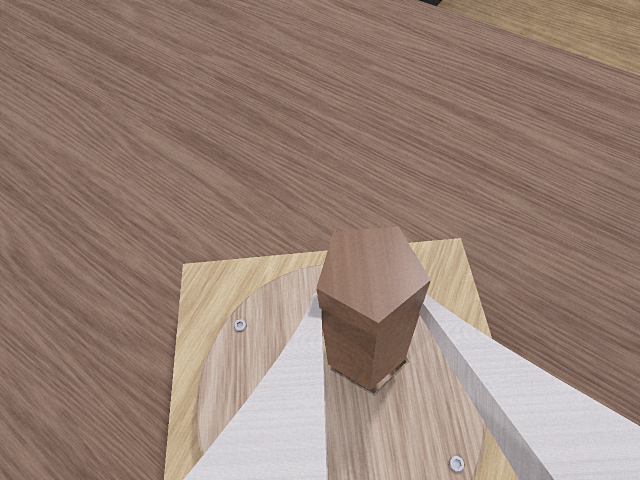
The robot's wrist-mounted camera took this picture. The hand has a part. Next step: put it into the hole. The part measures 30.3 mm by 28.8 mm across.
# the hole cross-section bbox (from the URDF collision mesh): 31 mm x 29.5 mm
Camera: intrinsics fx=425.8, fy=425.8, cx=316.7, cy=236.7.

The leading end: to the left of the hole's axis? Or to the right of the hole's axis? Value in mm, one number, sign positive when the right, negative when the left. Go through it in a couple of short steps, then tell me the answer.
Leading end at [365, 349], hole at [367, 353]
Gap along the axis ≈ 10.2 mm
Pushed straight in, it lands at [363, 356]
Its miss has a component of 3.3 px to the left
Scale that way ≈ 2.42 px/mm
Offset = 3.3 / 2.42 = 1.4 mm
Answer: -1.4
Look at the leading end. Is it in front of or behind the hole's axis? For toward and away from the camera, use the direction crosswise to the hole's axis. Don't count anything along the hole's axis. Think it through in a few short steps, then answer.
Leading end at [365, 349], hole at [367, 353]
Gap along the axis ≈ 10.2 mm
Pushed straight in, it lands at [363, 356]
Its miss has a component of 4.8 px toward the viewer
Scale that way ≈ 2.35 px/mm
Offset = 4.8 / 2.35 = 2.0 mm
Answer: In front
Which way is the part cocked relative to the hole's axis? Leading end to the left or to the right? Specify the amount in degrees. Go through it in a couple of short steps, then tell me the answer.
Leading end at [365, 349]
50 mm back along its center line: [369, 293]
If it were straight, that would be at [375, 299]
The difference has a component of 7.5 px to the left
At about 3.37 px/mm, that's 7.5 / 3.37 = 2.2 mm
Its tail end leans asin(2.2 / 50) = 3° that way, so its leading end points to the right
Answer: Right, 3 degrees
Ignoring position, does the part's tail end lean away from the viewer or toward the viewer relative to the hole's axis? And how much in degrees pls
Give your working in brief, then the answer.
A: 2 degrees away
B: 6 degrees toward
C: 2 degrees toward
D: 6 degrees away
If it were straight, the part would be seen about 17° from end-on
It's seen about 19° from end-on
Its tail end leans 19 - 17 = 2° away from the viewer, so its leading end points toward the viewer
Answer: A
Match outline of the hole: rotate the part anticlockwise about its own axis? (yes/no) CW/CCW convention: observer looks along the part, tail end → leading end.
Yes
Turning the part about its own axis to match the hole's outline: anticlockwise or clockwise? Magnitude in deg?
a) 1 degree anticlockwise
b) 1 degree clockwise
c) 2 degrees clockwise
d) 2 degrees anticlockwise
d
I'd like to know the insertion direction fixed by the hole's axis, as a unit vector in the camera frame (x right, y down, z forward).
[0.03, 0.52, 0.85]
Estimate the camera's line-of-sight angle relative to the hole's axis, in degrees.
17 degrees
